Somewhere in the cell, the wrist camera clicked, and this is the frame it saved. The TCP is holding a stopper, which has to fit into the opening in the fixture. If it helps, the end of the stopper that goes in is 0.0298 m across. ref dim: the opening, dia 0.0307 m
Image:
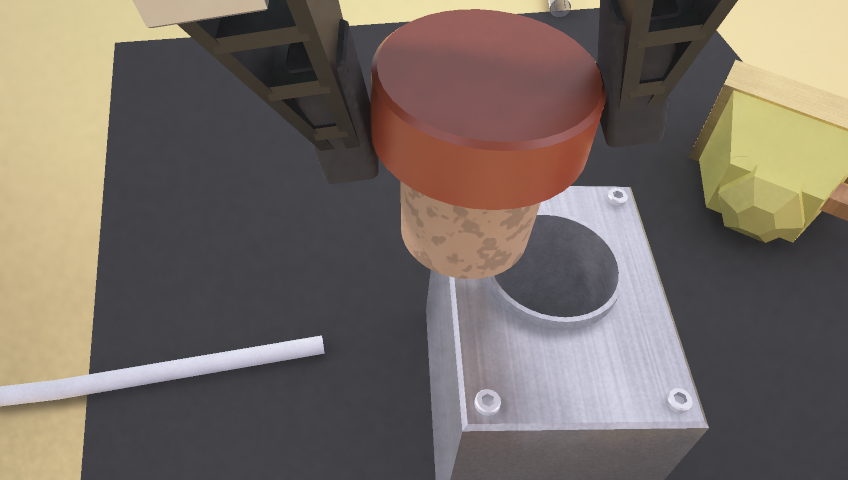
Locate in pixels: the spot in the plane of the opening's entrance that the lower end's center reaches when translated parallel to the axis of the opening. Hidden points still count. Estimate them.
(458,263)

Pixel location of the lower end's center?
(464,229)

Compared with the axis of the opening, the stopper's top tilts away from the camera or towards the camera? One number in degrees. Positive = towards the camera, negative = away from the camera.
-2

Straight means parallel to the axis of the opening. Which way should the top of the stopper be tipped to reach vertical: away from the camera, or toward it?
toward

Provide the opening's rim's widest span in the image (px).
132

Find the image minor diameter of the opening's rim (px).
98

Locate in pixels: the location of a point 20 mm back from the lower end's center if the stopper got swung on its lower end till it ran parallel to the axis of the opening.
(475,163)

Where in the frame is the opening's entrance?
(554,263)

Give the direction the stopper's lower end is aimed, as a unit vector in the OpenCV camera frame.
[-0.06, 0.67, 0.74]

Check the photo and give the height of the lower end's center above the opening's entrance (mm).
12.1

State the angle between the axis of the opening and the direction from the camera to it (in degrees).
41

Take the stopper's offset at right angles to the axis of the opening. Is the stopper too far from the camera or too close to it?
Too close to the camera, by 7.3 mm.

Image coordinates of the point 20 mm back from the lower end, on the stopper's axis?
(475,161)
